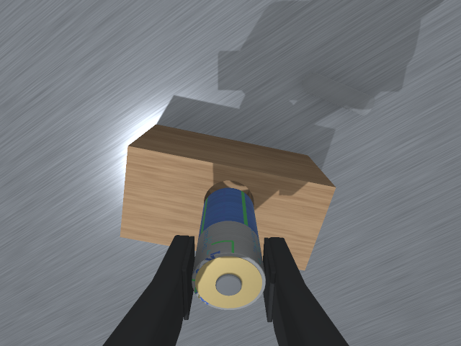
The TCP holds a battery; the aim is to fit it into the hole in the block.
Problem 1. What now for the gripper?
Swing the battery's rear end 2° to the near side, pivoting on its tip. Then slide it straight in.
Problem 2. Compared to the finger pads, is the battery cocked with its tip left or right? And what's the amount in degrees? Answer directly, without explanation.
left, 1°
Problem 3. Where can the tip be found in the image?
(228, 210)
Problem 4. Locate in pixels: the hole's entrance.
(228, 203)
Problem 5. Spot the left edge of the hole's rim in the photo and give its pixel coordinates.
(203, 203)
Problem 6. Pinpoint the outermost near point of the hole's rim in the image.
(229, 180)
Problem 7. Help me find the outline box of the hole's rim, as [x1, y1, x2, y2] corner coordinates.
[203, 180, 253, 225]
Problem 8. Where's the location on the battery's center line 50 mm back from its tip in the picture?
(228, 283)
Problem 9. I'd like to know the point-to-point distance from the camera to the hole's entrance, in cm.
15.2 cm
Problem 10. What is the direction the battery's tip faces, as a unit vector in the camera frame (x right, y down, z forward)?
[0.01, -0.38, 0.92]
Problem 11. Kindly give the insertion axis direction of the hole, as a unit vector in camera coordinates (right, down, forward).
[0.02, -0.35, 0.94]
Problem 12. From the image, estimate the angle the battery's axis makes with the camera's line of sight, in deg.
30°
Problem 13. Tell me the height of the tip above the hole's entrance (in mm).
7.1 mm
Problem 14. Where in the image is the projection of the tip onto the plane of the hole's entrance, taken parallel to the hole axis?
(228, 203)
